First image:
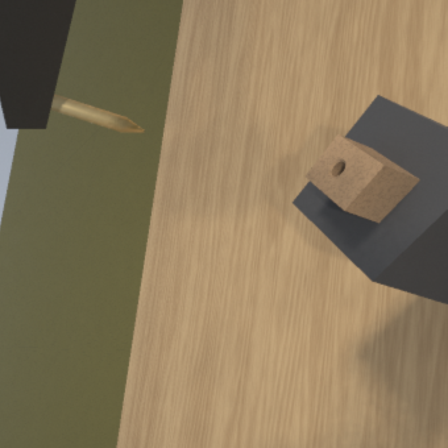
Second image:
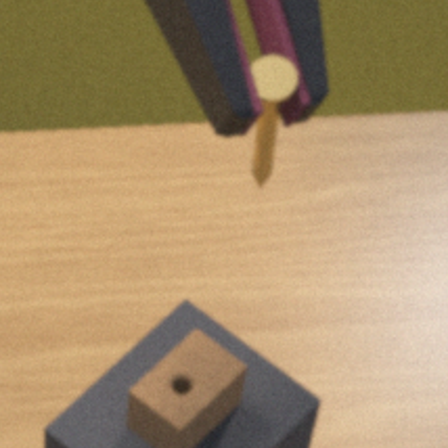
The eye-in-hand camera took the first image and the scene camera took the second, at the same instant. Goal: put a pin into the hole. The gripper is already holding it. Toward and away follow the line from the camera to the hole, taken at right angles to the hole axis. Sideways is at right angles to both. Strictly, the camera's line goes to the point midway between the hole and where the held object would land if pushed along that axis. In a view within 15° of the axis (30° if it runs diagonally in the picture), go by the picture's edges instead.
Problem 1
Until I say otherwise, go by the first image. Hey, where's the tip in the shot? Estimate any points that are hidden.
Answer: [144, 131]

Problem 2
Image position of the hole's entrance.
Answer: [336, 168]

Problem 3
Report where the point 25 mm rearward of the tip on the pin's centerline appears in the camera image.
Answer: [67, 106]

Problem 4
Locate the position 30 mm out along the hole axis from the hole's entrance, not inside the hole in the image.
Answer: [270, 142]

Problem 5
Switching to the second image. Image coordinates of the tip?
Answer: [260, 187]

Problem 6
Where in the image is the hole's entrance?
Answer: [182, 384]

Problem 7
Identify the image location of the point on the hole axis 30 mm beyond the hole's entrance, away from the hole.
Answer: [191, 315]

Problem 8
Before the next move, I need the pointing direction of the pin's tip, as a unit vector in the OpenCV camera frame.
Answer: [0.03, 0.27, 0.96]

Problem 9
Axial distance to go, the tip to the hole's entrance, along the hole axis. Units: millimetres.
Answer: 77.3 mm

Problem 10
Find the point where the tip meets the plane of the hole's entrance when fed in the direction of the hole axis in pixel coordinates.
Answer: [227, 383]

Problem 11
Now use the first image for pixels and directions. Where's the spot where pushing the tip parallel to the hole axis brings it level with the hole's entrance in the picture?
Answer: [332, 199]

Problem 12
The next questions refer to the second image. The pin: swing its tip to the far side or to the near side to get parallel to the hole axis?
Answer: near side

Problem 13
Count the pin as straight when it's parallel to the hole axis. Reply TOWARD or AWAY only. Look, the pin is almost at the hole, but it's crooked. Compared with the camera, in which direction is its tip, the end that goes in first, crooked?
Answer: AWAY

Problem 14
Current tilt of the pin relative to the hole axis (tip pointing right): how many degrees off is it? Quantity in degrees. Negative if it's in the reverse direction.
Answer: 2

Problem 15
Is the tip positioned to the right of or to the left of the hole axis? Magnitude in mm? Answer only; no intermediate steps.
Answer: right, 11.4 mm

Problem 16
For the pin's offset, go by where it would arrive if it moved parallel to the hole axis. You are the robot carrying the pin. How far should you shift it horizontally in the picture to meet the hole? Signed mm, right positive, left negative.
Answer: -11.4 mm

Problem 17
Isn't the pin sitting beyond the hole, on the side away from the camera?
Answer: Yes

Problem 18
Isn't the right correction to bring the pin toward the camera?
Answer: Yes

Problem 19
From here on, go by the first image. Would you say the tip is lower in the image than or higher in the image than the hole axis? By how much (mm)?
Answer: lower, 9.8 mm

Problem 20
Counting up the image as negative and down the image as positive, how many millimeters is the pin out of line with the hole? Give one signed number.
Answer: +9.8 mm
